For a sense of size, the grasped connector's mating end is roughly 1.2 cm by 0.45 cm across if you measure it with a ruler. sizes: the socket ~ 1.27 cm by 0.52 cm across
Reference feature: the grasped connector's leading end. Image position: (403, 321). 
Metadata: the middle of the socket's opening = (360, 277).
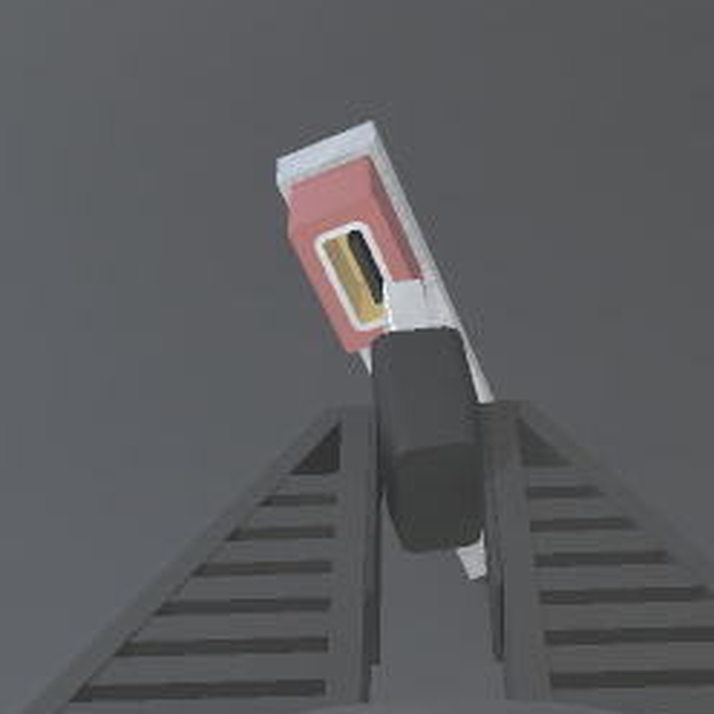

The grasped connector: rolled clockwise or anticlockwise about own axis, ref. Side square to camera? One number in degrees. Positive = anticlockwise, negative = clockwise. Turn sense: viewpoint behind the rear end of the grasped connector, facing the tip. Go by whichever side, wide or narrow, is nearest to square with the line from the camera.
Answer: -7

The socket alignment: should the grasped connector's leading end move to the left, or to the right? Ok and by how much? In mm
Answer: left, 4.7 mm

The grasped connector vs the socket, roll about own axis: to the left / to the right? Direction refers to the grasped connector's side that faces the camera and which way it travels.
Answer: right

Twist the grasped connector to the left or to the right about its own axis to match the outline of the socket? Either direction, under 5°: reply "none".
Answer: left

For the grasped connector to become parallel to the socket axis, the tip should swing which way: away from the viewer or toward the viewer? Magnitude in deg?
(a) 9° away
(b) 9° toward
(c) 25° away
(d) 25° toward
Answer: a

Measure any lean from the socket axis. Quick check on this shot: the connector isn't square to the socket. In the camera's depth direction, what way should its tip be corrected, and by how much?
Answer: Away from the camera, 9°

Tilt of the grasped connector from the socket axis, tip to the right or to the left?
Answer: left

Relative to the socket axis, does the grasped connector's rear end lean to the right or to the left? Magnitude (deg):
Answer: right, 3°

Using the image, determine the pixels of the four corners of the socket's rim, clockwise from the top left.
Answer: (321, 242), (359, 227), (398, 311), (361, 325)

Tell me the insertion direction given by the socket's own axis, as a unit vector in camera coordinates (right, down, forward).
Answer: [-0.05, -0.50, 0.87]

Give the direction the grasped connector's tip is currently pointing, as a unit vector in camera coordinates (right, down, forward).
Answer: [-0.12, -0.62, 0.77]

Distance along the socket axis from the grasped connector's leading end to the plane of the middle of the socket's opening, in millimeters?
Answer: 12.2 mm

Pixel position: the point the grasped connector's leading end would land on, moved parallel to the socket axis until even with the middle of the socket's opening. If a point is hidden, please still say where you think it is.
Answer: (397, 275)

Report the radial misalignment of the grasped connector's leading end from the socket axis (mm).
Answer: 4.7 mm
